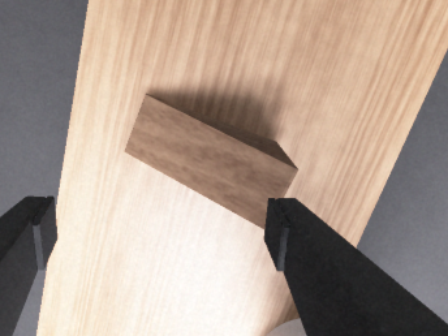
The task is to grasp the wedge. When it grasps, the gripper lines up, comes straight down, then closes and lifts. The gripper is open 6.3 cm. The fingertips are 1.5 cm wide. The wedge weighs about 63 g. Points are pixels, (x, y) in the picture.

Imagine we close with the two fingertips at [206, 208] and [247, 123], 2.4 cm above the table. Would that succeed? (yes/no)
yes
